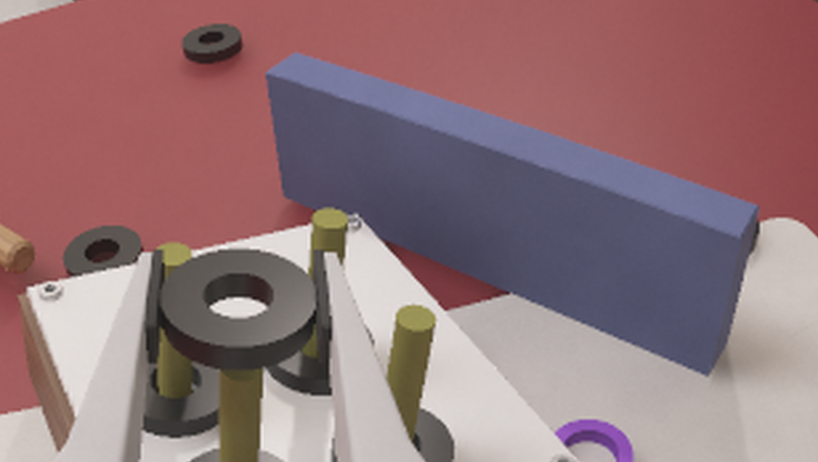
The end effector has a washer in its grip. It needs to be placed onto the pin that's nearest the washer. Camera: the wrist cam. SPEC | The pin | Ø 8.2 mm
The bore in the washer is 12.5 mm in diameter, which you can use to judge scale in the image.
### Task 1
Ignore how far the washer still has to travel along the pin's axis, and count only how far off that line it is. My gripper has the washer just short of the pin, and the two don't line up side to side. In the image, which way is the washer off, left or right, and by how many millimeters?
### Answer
Left, 1 mm

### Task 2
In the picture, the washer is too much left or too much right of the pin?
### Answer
Too much left
